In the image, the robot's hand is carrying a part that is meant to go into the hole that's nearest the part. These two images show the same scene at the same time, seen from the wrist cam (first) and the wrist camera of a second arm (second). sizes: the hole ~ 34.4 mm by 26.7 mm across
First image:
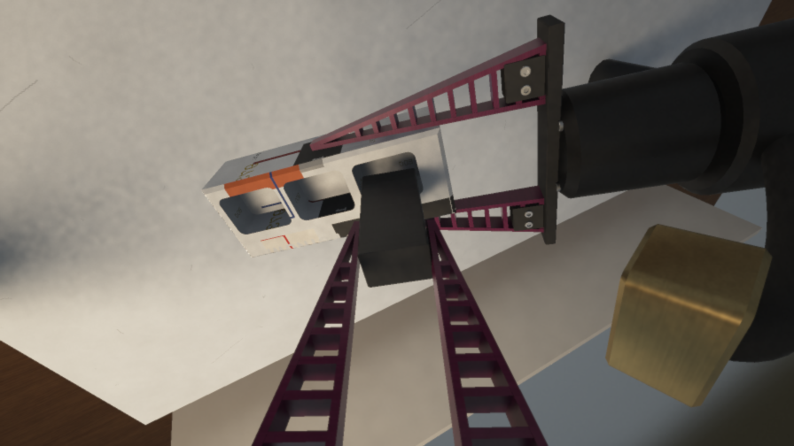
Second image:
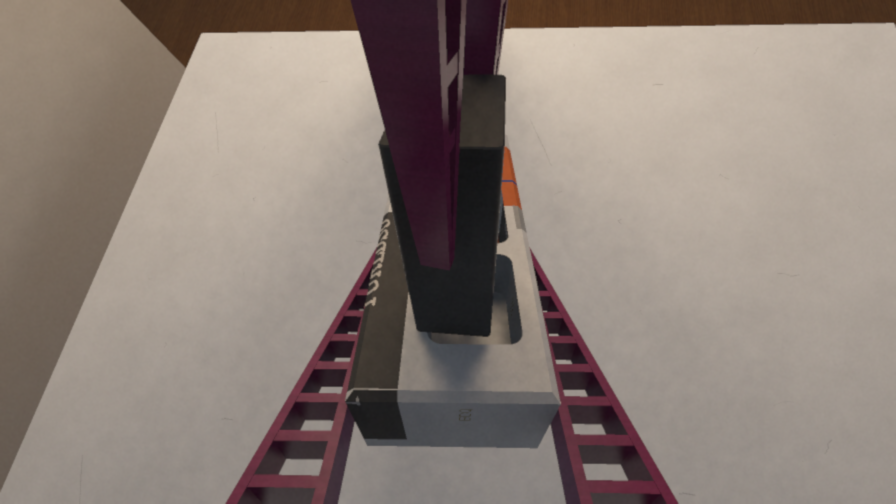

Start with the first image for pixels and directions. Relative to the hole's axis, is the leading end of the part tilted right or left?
Left
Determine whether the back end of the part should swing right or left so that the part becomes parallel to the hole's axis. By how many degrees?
2° left
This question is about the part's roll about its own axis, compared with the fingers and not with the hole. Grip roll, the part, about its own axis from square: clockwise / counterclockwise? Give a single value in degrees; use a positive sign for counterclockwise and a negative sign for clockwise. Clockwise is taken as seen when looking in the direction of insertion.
9
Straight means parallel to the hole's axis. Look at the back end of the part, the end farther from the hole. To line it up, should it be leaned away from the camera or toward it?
Toward it
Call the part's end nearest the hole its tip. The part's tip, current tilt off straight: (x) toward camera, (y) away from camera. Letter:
x
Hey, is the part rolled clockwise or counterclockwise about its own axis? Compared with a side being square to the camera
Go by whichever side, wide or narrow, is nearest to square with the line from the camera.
Counterclockwise
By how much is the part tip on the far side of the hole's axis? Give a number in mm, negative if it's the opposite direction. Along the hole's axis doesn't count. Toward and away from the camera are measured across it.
4
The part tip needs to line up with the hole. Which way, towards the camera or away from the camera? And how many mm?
4 mm towards
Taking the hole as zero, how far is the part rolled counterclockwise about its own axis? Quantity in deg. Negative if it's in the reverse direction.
-6
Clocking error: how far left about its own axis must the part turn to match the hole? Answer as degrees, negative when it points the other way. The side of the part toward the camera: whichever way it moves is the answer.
6
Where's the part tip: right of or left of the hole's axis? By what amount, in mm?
2 mm right
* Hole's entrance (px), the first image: [388, 180]
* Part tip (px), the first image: [391, 188]
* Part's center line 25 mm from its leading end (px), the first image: [393, 216]
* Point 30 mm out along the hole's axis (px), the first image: [387, 212]
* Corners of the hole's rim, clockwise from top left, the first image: [349, 166], [413, 150], [424, 193], [365, 207]
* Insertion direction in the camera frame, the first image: [-0.01, -0.62, 0.79]
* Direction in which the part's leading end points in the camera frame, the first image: [-0.05, -0.64, 0.77]
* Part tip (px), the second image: [457, 293]
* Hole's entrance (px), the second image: [473, 294]
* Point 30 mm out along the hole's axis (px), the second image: [478, 219]
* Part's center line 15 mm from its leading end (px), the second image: [456, 260]
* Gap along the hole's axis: 1 mm
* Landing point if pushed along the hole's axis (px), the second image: [457, 295]
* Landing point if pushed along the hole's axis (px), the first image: [391, 187]
